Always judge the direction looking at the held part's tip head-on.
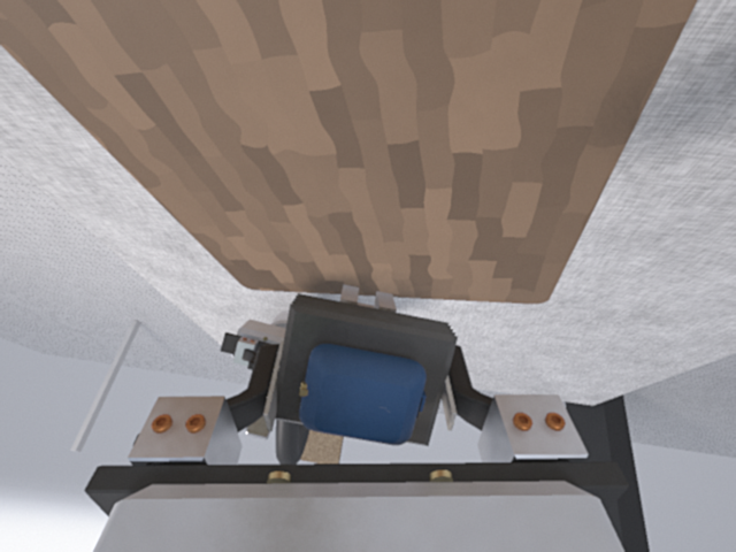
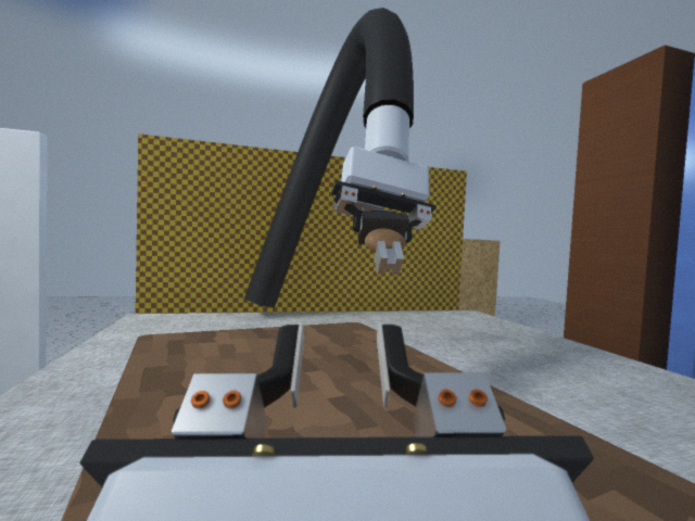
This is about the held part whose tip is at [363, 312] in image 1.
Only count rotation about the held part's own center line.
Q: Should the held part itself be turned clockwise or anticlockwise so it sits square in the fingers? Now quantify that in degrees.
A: Clockwise, 11°
